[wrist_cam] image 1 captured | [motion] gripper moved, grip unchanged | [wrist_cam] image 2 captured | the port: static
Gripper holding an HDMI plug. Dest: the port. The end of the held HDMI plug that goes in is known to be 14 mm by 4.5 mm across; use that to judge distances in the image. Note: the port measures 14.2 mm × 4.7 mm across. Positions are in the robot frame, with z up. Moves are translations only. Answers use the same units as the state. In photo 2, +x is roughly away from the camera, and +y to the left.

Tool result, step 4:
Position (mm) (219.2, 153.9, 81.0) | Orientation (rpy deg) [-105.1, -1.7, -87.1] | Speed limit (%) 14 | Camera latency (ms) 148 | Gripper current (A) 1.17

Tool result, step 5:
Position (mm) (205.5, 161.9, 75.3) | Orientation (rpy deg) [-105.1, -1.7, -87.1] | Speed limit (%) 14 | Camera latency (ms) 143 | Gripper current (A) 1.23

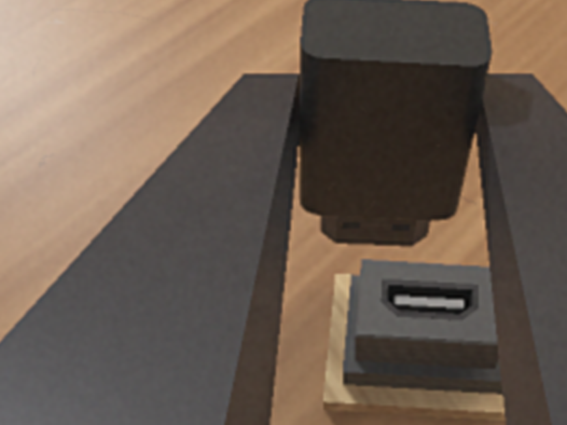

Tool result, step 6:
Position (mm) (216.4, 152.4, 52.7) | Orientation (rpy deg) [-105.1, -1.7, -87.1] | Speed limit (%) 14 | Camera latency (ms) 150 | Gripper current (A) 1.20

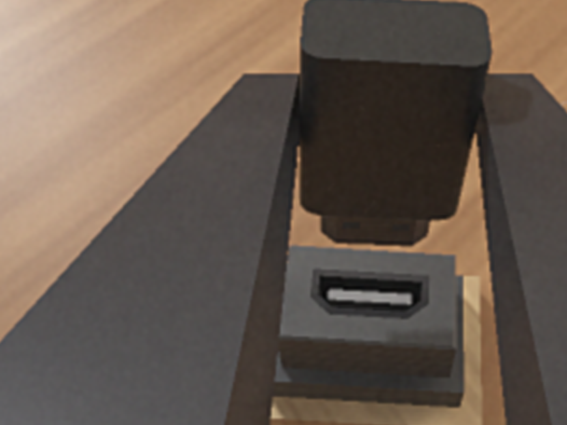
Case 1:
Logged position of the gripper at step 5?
(205.5, 161.9, 75.3)
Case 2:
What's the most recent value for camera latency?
150 ms
